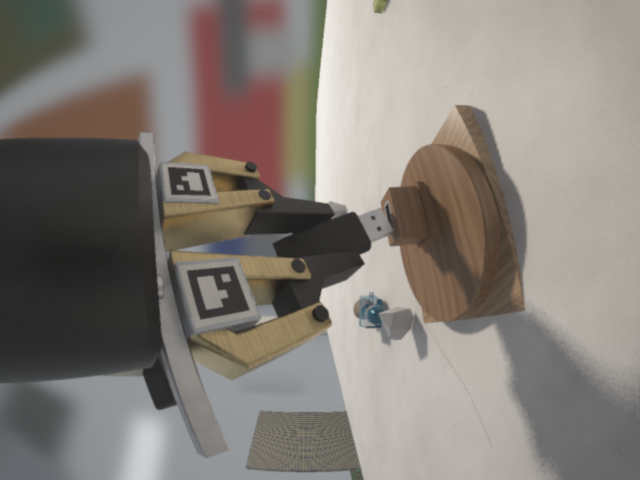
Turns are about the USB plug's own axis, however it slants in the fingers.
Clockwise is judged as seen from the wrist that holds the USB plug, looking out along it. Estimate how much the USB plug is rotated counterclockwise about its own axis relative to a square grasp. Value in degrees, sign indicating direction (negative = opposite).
-8

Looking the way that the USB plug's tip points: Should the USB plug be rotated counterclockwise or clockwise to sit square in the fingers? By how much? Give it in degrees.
8° counterclockwise

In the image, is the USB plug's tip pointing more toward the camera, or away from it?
Away

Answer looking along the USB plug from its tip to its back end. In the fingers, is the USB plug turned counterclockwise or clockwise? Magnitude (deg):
8° counterclockwise
